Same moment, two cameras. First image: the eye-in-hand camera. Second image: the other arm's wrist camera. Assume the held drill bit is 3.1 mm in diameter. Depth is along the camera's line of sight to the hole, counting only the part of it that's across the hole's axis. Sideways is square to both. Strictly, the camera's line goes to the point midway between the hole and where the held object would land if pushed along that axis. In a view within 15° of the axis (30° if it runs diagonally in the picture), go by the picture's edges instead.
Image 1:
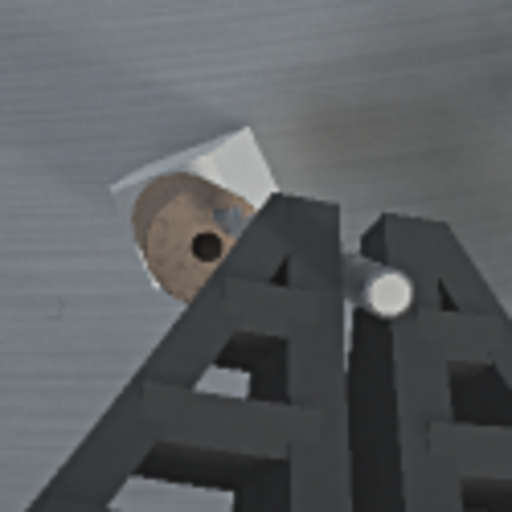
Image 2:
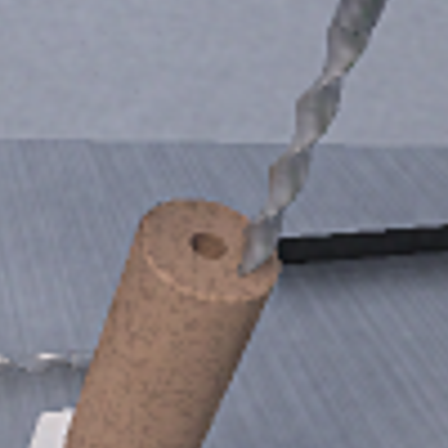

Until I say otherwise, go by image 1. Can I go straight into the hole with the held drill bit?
Not yet. Tilt the held drill bit's tail end 4° left, pivoting on its leading end. Shift the held drill bit 0.18 cm left and 0.32 cm down in the image. Then push it straight in.
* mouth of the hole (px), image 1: (207, 247)
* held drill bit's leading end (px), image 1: (226, 217)
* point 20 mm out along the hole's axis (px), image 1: (230, 271)
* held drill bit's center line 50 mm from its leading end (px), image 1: (379, 289)
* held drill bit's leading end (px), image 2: (246, 266)
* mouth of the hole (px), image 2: (209, 245)
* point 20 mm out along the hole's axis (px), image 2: (277, 73)
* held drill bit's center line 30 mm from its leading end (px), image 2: (360, 7)
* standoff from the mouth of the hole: 0.03 cm
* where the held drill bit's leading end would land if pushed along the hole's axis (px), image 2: (245, 268)
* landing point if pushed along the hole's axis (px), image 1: (226, 216)
